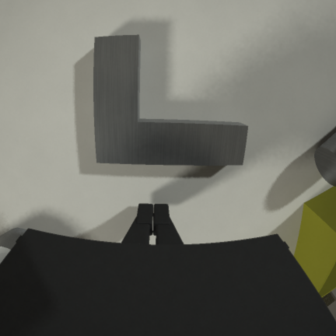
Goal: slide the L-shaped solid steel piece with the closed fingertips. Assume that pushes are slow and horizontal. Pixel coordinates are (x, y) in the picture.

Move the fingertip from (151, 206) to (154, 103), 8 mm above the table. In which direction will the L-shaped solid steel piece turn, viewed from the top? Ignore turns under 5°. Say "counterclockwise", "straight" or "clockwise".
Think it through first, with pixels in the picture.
In the picture, it goes mostly up.
The center of mass is at (153, 119).
The push's line passes through the center of mass.
Pushing up, through the center of mass, slides it with almost no turn.
Answer: straight
